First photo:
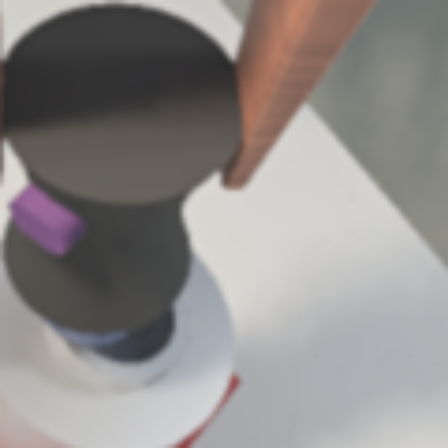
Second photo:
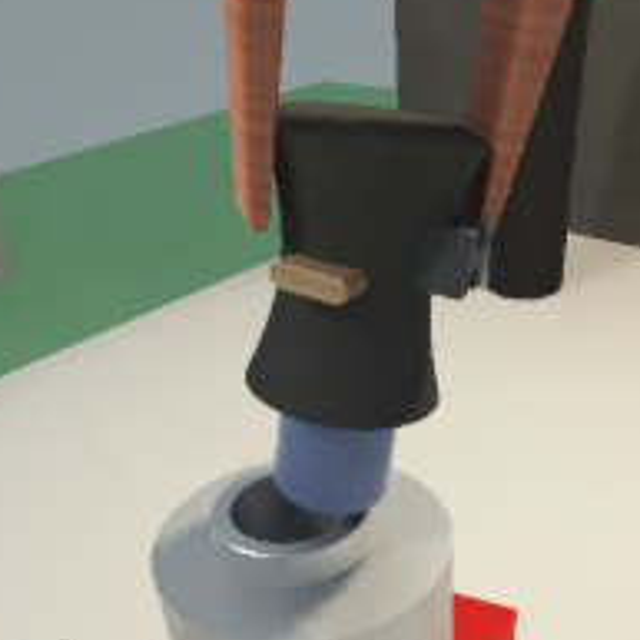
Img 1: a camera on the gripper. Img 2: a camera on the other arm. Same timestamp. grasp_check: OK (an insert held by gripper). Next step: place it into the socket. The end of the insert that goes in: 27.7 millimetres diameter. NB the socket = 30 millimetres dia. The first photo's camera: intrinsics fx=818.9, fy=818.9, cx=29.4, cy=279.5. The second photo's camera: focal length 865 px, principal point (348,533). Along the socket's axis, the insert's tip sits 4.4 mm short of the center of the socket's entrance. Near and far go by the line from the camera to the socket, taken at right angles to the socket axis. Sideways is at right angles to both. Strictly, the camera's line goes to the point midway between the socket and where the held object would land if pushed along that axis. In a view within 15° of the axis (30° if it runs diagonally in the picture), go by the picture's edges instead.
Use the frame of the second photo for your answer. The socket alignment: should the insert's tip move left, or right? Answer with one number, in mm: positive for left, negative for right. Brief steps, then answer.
Lower end at (330,484), socket at (290,505)
Gap along the axis ≈ 4.4 mm
Pushed straight in, it lands at (331,499)
Its miss has a component of 42.3 px right
Scale that way ≈ 4.05 px/mm
Offset = 42.3 / 4.05 = 10.4 mm
Answer: 10.4
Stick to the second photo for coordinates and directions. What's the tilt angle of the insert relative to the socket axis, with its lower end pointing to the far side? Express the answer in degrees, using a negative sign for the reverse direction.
-2
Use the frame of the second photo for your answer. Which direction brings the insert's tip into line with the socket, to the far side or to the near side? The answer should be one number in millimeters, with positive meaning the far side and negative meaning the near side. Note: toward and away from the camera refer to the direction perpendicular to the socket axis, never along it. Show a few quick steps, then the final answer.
The second photo: lower end at (330,484), socket at (290,505)
The first photo: lower end at (89,298), socket at (122,311)
Let g be the gap along the axis, d the offset away from the second photo's camera, and s the offset to the right in the second photo
s ≈ 10.4 mm
In the second photo it looks 3.7 mm out along the axis: 0.81 g + 0.58 d - 0.02 s = 3.7
In the first photo it looks -2.1 mm out along the axis: 0.51 g - 0.78 d - 0.37 s = -2.1
Solving: g = 4.4 mm, d = 0.6 mm
Answer: -0.6
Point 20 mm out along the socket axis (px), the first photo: (146,278)
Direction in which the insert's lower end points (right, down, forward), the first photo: [0.00, 0.45, 0.89]
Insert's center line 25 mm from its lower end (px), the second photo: (342,391)
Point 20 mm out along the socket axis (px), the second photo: (280,436)
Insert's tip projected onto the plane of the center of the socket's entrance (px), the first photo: (85,305)
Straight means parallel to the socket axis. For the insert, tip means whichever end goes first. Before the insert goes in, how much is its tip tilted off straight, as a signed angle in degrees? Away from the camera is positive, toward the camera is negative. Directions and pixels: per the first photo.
+6°
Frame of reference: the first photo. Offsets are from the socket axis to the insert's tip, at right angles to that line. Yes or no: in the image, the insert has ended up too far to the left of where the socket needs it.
Yes
